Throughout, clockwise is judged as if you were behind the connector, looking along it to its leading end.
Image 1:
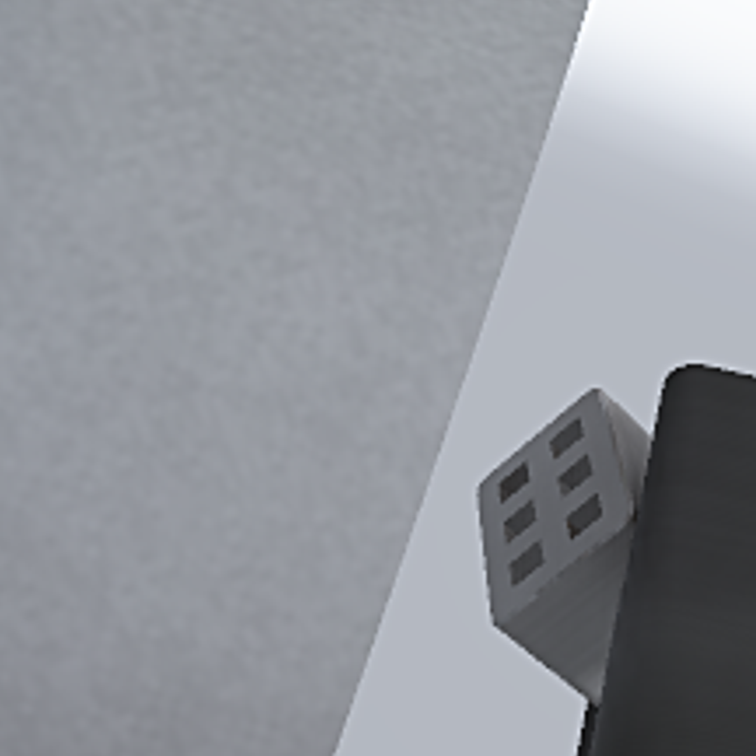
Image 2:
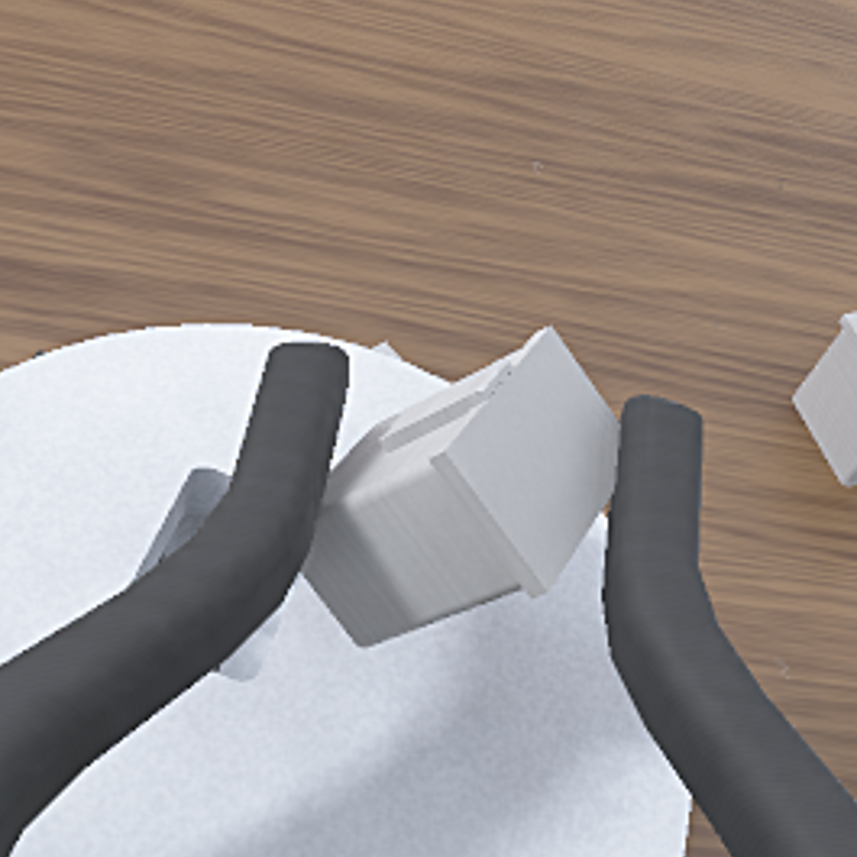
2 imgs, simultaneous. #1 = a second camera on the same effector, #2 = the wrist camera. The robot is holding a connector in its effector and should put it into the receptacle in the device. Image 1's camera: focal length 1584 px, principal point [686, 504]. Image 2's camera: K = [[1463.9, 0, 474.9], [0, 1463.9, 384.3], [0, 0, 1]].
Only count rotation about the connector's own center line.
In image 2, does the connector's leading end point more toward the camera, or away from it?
away
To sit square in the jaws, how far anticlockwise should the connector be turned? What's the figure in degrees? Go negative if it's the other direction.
26
